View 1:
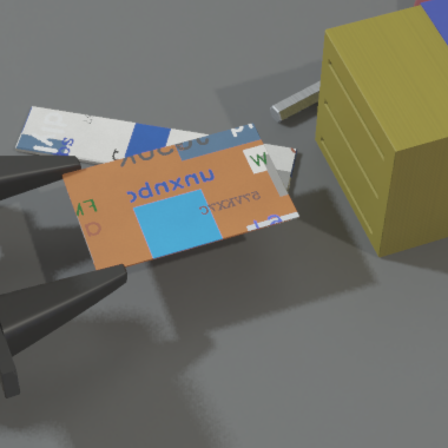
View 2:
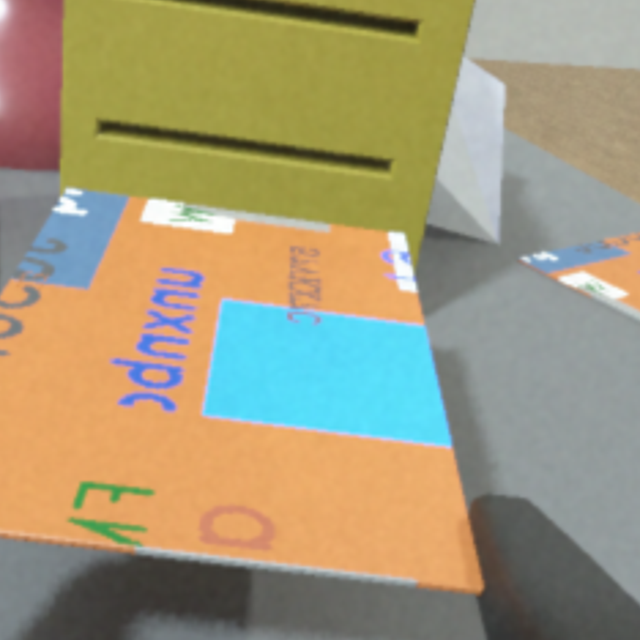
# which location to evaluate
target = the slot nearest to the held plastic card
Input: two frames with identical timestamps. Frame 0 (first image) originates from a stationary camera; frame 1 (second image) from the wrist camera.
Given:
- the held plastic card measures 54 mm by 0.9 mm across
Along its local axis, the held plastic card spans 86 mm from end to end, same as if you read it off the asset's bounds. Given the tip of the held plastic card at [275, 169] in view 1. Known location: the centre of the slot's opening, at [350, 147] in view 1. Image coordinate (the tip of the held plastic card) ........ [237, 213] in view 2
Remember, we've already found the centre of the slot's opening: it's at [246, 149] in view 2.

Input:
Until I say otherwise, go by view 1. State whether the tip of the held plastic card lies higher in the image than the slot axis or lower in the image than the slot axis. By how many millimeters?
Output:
0.4 mm lower
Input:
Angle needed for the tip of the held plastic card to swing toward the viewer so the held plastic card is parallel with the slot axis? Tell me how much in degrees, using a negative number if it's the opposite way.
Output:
-1
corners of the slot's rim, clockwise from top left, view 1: [325, 100], [377, 193], [377, 197], [324, 103]
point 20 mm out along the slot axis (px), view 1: [307, 159]
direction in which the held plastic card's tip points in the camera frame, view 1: [0.94, -0.26, 0.21]
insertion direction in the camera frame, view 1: [0.94, -0.26, 0.22]
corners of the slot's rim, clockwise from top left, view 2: [98, 121], [392, 162], [389, 175], [98, 135]
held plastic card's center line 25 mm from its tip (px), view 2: [226, 276]
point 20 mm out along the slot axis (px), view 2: [241, 182]
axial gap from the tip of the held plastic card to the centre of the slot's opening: 34.2 mm
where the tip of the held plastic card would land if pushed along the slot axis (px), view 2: [246, 152]
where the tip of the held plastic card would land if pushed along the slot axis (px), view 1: [350, 148]
